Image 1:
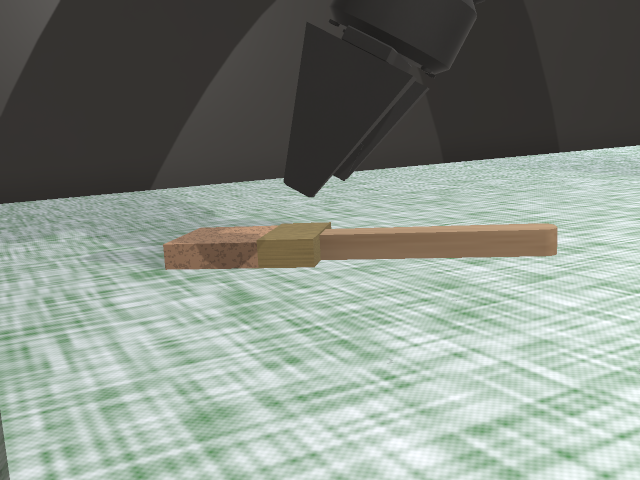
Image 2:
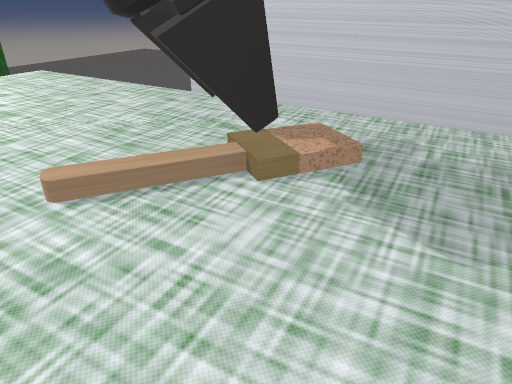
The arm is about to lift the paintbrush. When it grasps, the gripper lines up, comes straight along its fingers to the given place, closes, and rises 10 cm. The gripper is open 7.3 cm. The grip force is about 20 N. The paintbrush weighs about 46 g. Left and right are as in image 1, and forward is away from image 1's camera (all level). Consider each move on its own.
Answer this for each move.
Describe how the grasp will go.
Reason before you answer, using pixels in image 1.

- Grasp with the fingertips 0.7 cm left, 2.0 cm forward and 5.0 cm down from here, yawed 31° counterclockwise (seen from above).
Open fingertips: (290, 264) and (335, 292)
Their height above the table: -1.4 cm
Way in: a finger hits the paintbrush at (377, 233).
Answer: A finger hits the paintbrush on the way in.

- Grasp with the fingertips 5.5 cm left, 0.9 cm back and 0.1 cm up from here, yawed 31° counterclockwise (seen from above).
Open fingertips: (186, 183) and (213, 194)
Their height above the table: 3.7 cm
Way in: clear.
Between the pads: nothing. They close 2.5 cm short of it.
Answer: The fingers miss it, and close on air.

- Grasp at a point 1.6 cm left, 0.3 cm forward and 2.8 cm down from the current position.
Open fingertips: (267, 255) and (306, 228)
Their height above the table: 0.9 cm
Way in: clear.
The fingers overlap it by 0.9 cm from their tips.
Width at the pads: 5.0 cm
Once gripped, the pads press on it head-on.
Weight: about 46 g
Center of mass: (320, 243)
The pads can hold that.
Answer: It's held firmly, and lifts cleanly.

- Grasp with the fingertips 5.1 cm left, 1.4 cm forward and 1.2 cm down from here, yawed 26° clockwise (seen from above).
Open fingertips: (157, 220) and (266, 201)
Their height above the table: 2.4 cm
Way in: clear.
Between the pads: nothing. They close 1.0 cm short of it.
Answer: The fingers miss it, and close on air.

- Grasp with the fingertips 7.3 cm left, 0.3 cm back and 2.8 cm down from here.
Open fingertips: (132, 265) and (198, 236)
Their height above the table: 0.9 cm
Way in: a finger hits the paintbrush at (215, 229).
Answer: A finger hits the paintbrush on the way in.
